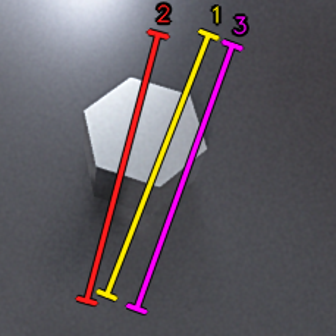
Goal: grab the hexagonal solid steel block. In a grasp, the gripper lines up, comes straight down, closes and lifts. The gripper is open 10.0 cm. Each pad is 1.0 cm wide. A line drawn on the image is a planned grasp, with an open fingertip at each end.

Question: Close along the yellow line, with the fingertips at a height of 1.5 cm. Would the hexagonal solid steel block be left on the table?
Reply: No.
